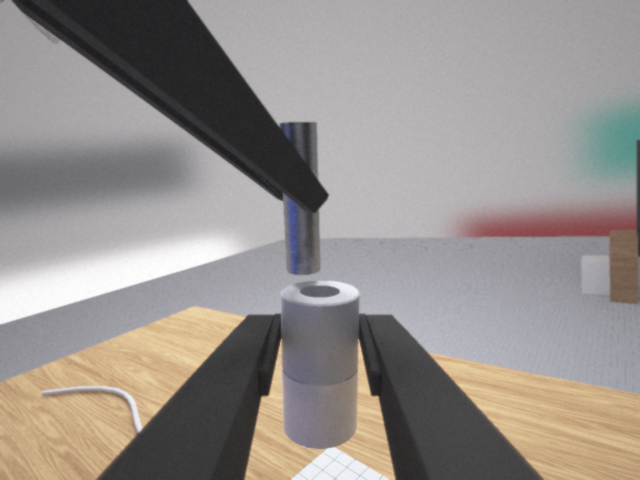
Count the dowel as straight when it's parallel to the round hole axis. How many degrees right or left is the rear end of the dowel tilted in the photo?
1.5° left.
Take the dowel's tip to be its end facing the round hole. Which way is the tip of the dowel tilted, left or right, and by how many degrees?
Right, 1.5 degrees
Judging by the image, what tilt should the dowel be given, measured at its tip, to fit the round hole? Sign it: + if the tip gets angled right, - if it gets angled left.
-1.5°
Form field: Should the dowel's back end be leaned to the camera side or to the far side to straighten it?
The back end should be leaned 4.4° to the far side.
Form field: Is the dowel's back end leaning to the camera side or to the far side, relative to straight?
The back end leans 4.4° to the camera side.
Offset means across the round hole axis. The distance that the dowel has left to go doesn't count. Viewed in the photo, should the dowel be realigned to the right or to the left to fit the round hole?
Right
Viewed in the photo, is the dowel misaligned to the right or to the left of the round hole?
Left
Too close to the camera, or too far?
Too far.
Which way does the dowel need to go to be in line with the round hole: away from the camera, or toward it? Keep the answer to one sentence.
It needs to go toward the camera.
